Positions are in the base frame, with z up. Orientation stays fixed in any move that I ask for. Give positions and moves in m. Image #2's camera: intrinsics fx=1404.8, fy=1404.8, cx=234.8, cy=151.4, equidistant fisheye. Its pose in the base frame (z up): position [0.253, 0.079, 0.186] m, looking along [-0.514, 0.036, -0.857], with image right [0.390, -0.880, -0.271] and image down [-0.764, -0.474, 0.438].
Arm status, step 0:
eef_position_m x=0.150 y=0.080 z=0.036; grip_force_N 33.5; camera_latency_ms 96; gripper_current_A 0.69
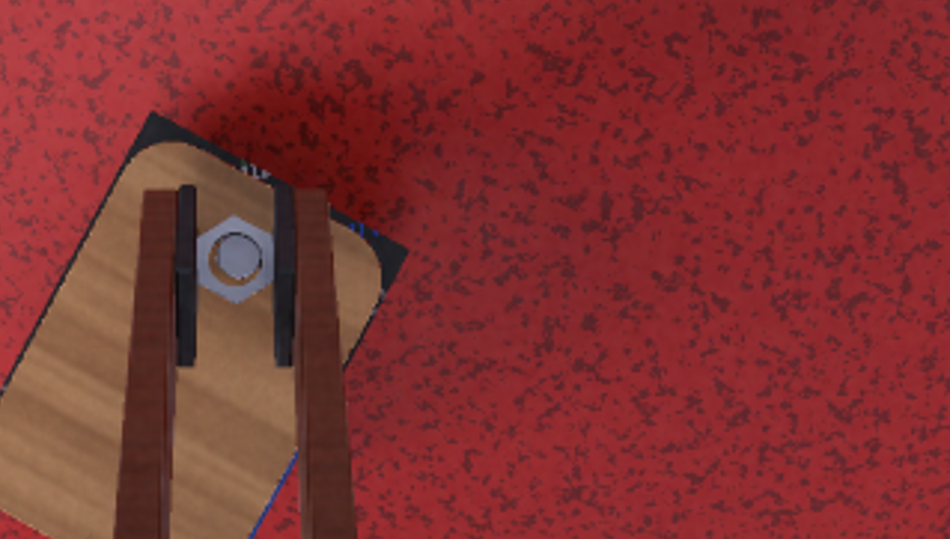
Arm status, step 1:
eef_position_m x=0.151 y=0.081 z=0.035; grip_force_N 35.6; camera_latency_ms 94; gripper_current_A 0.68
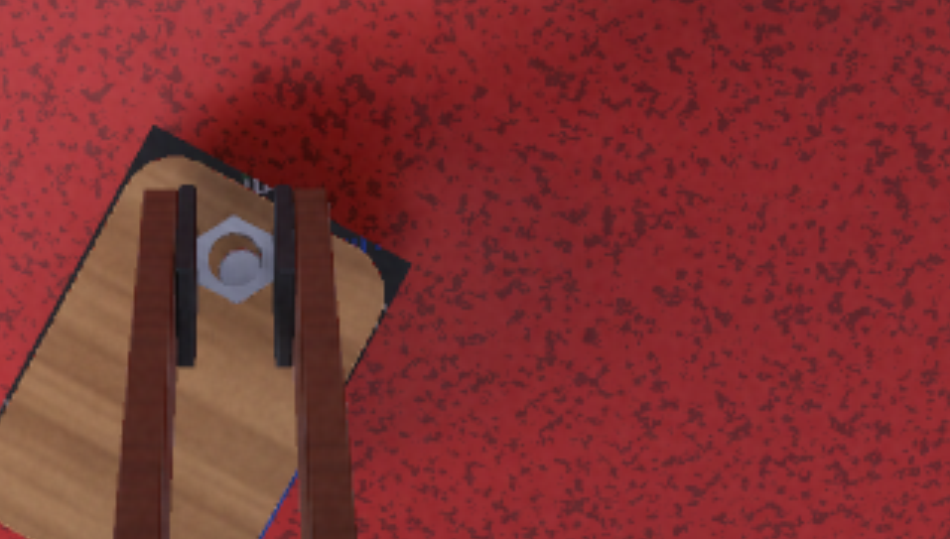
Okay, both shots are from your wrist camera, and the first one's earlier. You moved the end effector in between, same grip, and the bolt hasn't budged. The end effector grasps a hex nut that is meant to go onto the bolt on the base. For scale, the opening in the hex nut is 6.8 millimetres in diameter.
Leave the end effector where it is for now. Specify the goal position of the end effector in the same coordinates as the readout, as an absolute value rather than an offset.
x=0.151 y=0.081 z=0.035
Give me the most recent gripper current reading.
0.68 A
